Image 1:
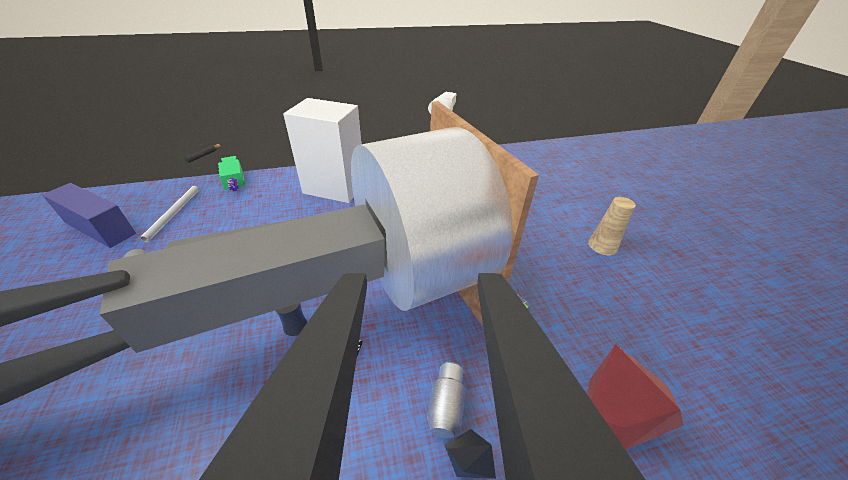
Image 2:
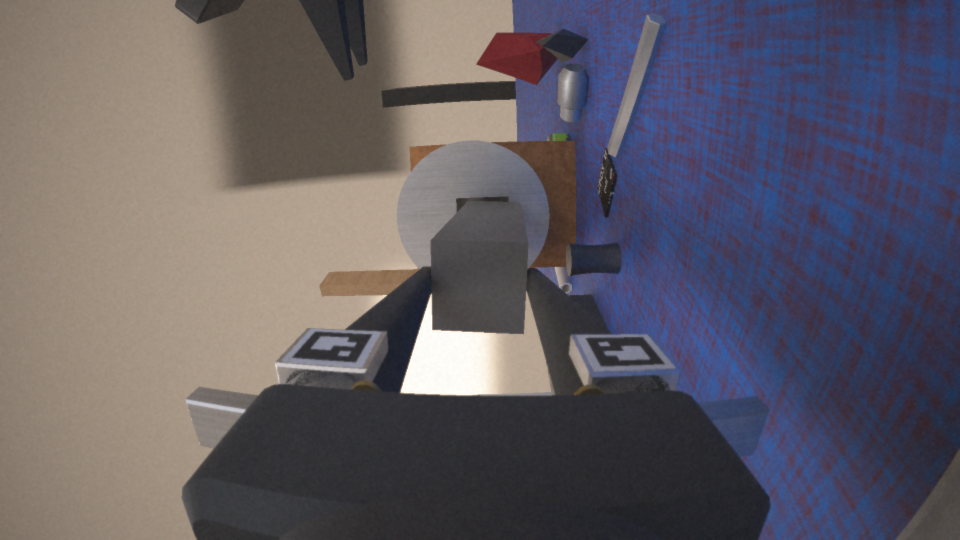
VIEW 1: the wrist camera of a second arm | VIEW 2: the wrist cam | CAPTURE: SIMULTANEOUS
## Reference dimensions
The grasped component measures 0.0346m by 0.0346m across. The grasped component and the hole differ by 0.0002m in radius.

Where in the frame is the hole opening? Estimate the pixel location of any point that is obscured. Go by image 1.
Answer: (376, 235)
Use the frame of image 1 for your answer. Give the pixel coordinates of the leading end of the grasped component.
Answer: (374, 240)
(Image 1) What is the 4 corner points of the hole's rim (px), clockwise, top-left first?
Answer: (365, 197), (385, 230), (388, 272), (369, 239)
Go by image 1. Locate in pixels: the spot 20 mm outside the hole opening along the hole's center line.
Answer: (345, 244)
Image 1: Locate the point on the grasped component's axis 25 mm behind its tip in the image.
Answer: (336, 250)
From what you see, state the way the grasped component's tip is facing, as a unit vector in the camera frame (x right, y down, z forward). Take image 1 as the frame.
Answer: [0.90, -0.25, 0.37]
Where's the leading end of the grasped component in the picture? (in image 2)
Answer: (493, 227)
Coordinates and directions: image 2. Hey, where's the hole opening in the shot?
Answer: (483, 223)
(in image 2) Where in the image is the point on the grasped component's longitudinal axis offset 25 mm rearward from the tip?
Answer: (491, 233)
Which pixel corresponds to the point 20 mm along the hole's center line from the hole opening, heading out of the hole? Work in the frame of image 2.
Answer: (482, 228)
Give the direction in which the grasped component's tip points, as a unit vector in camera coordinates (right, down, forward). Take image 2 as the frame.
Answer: [0.07, -0.26, 0.96]
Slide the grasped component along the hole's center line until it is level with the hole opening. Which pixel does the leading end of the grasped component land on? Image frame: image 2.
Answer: (493, 227)
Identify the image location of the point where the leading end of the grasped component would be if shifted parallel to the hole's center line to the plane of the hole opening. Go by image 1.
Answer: (375, 240)
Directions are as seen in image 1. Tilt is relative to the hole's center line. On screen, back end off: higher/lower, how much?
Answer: Higher, 2°
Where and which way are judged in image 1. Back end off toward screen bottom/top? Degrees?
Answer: Toward screen top, 2°
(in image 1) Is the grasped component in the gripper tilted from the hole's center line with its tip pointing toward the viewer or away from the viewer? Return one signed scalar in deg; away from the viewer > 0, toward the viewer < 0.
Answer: +1
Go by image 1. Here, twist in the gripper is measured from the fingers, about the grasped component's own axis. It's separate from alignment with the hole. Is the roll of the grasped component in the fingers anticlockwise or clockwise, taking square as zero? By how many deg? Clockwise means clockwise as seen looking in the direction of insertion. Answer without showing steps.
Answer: 0°
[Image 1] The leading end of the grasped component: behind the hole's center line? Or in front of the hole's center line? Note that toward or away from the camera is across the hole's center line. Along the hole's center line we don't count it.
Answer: behind
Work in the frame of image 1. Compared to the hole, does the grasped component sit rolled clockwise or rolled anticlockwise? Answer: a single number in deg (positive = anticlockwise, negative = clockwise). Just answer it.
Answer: -3
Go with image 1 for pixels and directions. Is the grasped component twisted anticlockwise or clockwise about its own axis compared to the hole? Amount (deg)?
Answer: 3° clockwise
